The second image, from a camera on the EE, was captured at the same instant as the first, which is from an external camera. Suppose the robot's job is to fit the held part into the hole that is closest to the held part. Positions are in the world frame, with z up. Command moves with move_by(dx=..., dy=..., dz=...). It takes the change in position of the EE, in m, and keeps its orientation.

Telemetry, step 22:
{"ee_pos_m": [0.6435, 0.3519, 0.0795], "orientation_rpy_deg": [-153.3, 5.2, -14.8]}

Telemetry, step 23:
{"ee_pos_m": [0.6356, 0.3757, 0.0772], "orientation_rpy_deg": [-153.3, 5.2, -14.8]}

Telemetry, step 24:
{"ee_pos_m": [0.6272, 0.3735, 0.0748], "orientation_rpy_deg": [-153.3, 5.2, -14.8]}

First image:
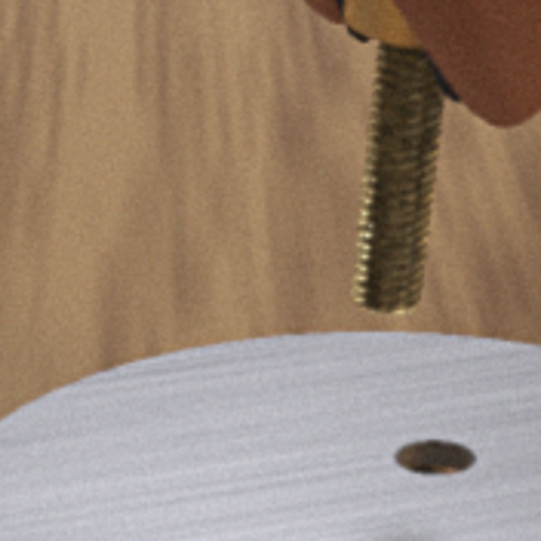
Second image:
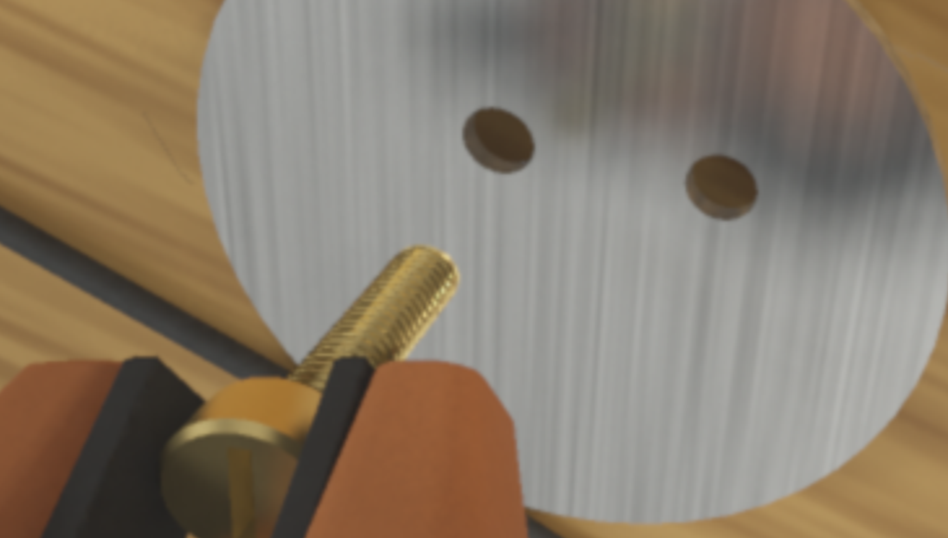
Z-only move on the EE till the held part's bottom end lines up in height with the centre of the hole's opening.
move_by(dx=0.0000, dy=0.0000, dz=-0.0155)
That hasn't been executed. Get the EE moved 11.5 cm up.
move_by(dx=0.0000, dy=0.0000, dz=0.1150)
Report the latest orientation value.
[-153.3, 5.2, -14.8]
